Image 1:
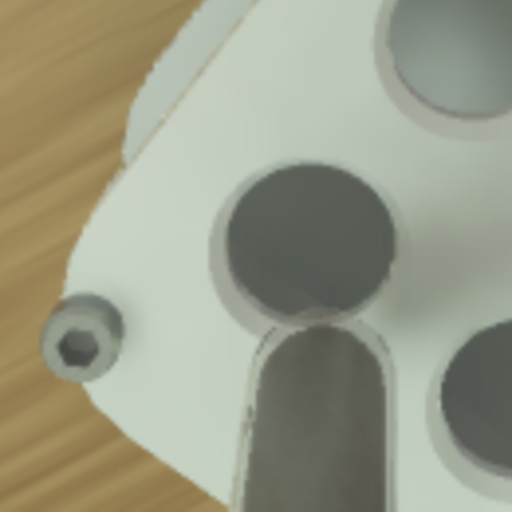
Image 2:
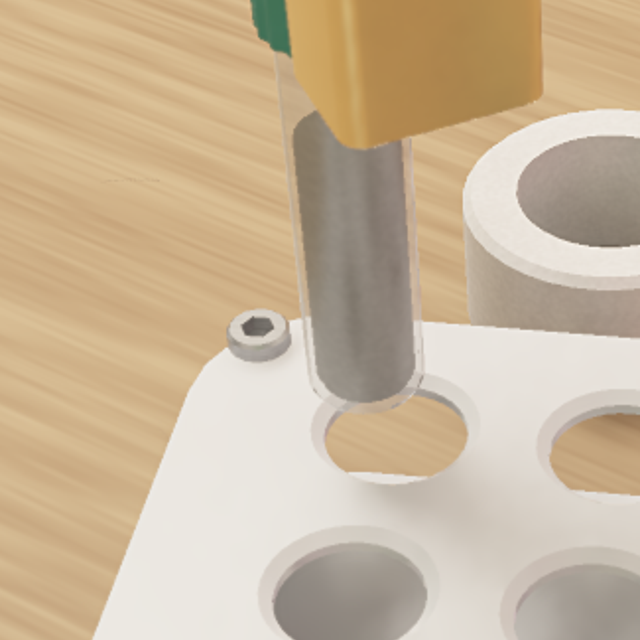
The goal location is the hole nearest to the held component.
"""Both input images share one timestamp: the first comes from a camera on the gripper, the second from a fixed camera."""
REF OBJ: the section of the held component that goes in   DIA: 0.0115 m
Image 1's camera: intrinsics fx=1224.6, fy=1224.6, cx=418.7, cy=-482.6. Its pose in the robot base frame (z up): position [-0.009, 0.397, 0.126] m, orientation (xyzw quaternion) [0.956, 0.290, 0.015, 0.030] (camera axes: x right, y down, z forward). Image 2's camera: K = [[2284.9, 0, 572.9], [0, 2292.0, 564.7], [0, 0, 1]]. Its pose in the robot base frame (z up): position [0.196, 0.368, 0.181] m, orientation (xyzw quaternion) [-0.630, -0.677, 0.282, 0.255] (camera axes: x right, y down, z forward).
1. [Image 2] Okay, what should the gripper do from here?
Shift the held component 2.4 mm right and 2.8 mm away from the camera. Then push it straight in.
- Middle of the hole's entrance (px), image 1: (309, 254)
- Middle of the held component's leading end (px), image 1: (322, 371)
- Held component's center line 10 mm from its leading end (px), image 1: (315, 479)
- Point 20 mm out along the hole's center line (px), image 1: (287, 447)
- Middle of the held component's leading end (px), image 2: (367, 378)
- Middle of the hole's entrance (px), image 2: (395, 426)
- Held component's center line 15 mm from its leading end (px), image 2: (357, 258)
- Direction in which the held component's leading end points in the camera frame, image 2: [0.00, 0.69, 0.72]
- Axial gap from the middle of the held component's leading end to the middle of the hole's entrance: 9.0 mm
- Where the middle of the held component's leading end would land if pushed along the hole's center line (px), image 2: (373, 446)
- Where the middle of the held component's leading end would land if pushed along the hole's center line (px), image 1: (329, 291)
